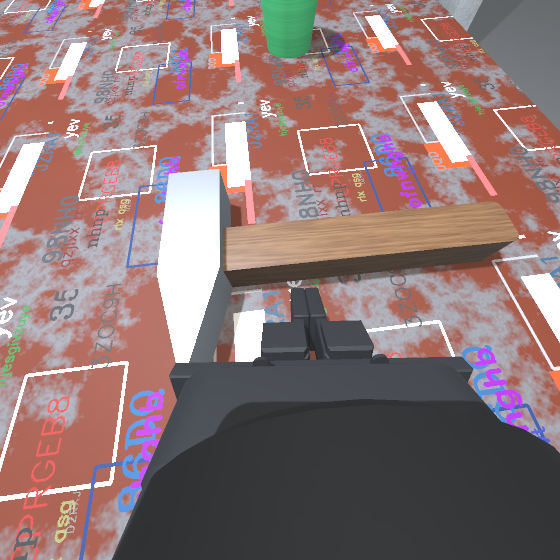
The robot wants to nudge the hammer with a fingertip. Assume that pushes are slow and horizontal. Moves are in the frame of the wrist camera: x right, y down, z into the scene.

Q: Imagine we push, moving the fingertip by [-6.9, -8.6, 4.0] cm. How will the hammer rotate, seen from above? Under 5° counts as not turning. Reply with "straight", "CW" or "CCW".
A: CCW

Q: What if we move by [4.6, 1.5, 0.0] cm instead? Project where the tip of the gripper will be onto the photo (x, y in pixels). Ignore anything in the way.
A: [396, 335]

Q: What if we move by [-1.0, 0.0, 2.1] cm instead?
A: [283, 300]
